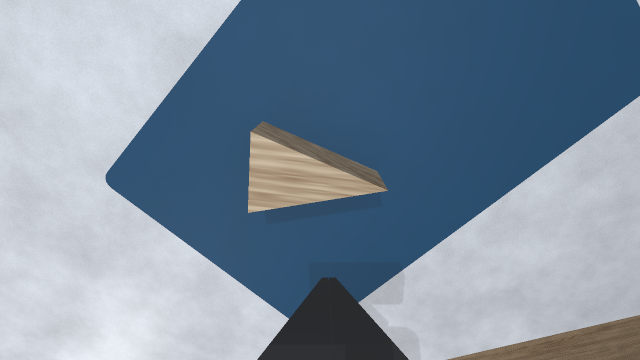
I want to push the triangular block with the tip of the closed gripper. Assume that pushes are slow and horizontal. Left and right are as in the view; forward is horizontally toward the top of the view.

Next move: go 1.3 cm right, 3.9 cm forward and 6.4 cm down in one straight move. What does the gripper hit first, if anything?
The triangular block
